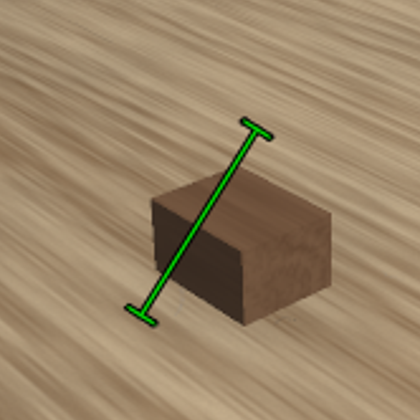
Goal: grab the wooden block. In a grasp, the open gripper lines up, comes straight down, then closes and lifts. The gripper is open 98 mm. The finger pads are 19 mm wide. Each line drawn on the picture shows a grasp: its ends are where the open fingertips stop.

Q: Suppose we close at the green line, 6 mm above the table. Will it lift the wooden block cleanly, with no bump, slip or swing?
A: No
